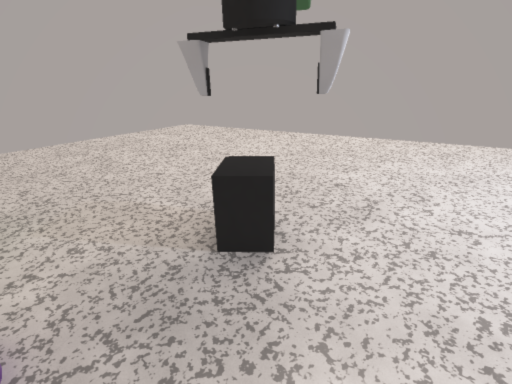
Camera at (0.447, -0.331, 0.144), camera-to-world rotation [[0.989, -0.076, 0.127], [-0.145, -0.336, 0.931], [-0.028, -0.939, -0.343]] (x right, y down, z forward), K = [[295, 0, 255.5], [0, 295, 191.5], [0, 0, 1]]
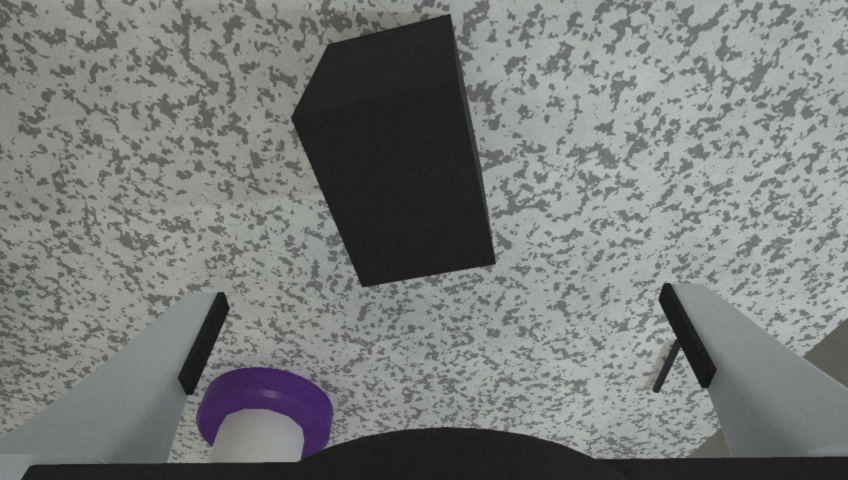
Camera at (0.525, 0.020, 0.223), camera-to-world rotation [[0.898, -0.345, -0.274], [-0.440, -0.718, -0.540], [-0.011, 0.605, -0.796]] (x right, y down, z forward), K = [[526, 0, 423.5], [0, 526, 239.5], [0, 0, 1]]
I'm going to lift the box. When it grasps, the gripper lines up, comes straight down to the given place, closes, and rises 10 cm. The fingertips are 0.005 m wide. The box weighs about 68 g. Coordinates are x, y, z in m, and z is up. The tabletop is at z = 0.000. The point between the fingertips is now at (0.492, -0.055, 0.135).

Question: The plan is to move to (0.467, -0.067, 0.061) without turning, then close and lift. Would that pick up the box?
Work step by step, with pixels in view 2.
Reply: Open fingertips: (254, 201) and (525, 195)
Their height above the table: 0.061 m
Way in: clear.
The fingers overlap it by 0.012 m from their tips.
Width at the pads: 0.053 m
Once gripped, the pads press on it about 10° from head-on.
Weight: about 68 g
Center of mass: (407, 148), 0.008 m horizontally from the middle of where it's gripped
The pads can hold that.
Answer: Yes.

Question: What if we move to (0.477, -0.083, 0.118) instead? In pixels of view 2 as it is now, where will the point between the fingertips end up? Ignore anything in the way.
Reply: (434, 333)

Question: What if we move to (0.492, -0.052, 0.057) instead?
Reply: (433, 133)
